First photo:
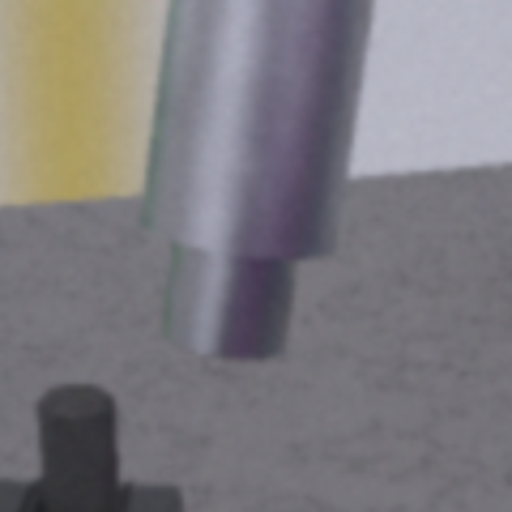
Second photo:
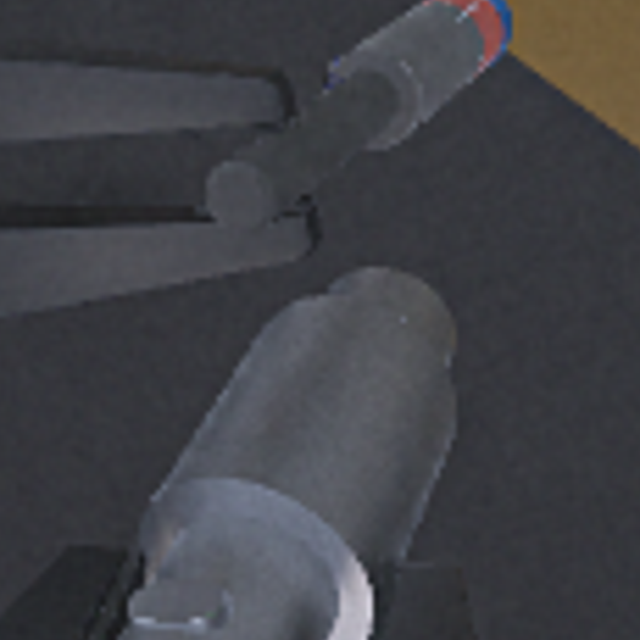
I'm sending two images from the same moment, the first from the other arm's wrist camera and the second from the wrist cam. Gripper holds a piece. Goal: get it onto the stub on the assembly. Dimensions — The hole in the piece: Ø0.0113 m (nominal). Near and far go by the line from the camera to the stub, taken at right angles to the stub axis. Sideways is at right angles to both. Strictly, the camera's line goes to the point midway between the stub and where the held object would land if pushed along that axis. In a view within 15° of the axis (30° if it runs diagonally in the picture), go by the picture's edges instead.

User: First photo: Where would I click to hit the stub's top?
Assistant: [75, 394]
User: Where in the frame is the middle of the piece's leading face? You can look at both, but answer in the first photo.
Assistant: [223, 340]
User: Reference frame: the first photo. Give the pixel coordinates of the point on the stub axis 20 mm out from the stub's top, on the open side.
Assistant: [68, 246]
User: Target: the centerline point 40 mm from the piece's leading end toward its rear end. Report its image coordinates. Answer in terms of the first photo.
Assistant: [262, 63]
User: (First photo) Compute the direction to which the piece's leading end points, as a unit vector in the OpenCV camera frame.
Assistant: [-0.15, 0.98, 0.12]
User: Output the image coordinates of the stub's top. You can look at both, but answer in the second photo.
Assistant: [236, 201]
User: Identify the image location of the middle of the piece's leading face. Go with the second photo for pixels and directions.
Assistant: [388, 327]
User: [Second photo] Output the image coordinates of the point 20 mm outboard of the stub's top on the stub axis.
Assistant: [168, 253]
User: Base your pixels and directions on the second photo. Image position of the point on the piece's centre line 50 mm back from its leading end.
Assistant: [259, 572]
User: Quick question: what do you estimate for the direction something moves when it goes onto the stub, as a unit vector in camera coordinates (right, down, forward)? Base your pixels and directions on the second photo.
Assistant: [0.26, -0.24, 0.94]
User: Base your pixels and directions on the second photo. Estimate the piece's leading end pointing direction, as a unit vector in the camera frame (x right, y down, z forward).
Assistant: [0.20, -0.38, 0.90]
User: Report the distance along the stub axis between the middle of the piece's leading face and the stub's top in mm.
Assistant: 1.5 mm
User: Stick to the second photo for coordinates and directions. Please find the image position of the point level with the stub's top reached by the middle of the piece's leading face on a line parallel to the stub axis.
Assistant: [392, 322]
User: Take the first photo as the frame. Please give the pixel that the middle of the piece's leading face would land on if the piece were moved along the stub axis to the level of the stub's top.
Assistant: [223, 350]
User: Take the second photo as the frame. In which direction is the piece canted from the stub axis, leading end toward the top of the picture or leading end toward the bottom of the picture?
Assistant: up
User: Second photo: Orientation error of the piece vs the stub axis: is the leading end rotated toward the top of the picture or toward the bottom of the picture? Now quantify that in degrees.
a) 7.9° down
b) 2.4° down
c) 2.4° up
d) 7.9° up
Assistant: d
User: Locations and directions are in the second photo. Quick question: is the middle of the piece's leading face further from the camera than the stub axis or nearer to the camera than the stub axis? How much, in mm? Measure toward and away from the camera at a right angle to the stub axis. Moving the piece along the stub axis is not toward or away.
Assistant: nearer, 4.5 mm
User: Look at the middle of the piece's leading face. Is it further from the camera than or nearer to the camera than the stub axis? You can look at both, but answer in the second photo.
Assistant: nearer
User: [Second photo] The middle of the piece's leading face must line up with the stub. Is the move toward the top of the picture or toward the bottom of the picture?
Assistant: up
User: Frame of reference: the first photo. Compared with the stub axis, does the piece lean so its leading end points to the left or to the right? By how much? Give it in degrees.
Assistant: left, 8.6°
